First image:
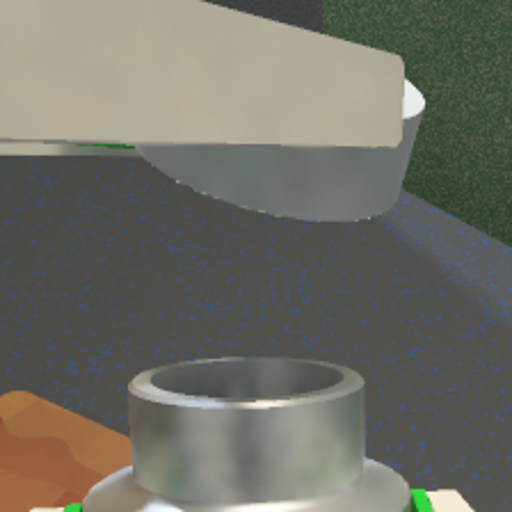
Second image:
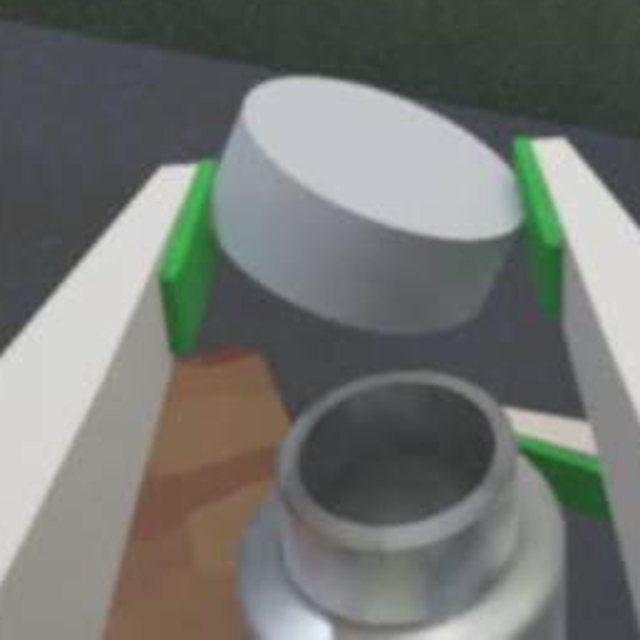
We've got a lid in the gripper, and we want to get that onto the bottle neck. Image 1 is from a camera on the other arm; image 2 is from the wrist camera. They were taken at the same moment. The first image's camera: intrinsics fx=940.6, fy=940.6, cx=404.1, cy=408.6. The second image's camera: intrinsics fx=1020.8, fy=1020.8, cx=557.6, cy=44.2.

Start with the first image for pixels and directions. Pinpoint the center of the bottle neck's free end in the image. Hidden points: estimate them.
(248, 377)
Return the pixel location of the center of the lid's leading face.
(268, 161)
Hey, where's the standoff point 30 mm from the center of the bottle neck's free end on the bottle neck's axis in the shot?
(241, 123)
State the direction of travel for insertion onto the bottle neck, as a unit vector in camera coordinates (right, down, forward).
[-0.01, 0.97, 0.23]
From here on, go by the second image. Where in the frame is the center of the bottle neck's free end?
(398, 448)
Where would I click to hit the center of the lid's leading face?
(351, 241)
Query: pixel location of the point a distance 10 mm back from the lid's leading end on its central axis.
(383, 167)
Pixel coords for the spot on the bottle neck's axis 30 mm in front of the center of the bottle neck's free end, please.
(384, 233)
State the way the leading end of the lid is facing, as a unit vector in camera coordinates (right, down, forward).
[-0.41, 0.88, 0.25]
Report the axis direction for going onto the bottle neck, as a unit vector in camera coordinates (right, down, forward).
[-0.01, 0.93, 0.37]
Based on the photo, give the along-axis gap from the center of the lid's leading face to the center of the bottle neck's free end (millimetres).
26.0
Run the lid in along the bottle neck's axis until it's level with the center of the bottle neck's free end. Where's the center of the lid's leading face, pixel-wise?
(364, 420)
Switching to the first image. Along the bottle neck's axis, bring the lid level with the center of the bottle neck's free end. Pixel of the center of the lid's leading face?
(272, 367)
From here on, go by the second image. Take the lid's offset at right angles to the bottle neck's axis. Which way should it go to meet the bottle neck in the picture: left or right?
Right
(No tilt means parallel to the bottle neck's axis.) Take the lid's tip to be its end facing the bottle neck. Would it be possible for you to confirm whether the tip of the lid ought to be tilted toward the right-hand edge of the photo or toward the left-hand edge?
It ought to be tilted toward the right-hand edge.
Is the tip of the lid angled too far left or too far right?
Too far left
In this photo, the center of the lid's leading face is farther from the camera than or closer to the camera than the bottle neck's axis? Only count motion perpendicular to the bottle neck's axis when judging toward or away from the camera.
Farther
